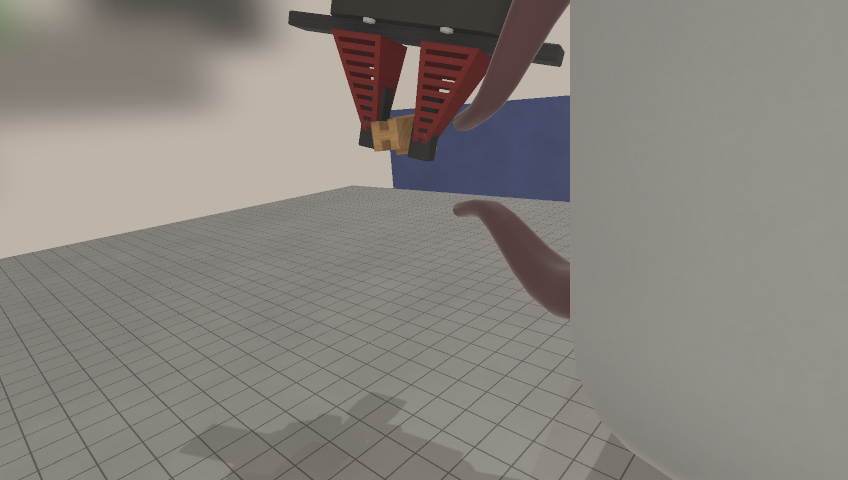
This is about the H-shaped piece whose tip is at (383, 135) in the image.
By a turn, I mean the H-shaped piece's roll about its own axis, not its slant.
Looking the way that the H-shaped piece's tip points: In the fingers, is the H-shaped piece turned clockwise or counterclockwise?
clockwise

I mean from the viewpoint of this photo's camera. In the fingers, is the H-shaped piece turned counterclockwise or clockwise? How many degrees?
counterclockwise, 18 deg

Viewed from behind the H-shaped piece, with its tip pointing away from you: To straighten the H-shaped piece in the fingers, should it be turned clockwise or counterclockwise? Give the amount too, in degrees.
counterclockwise, 18 deg
